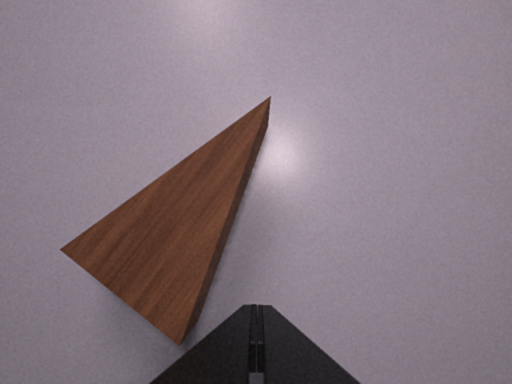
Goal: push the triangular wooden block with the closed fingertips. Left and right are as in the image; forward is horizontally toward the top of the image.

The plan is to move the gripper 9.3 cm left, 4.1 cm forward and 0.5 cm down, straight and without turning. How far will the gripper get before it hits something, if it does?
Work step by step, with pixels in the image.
Path of the gripper's tip: (257, 315) to (77, 229)
Height above the table: 0.7 cm to 0.1 cm
After 1.3 cm, a finger hits the triangular wooden block at (191, 308).
Answer: About 1.3 cm

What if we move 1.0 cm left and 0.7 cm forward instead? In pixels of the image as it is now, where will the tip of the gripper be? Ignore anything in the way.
(235, 299)

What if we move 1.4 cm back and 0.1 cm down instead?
(257, 347)
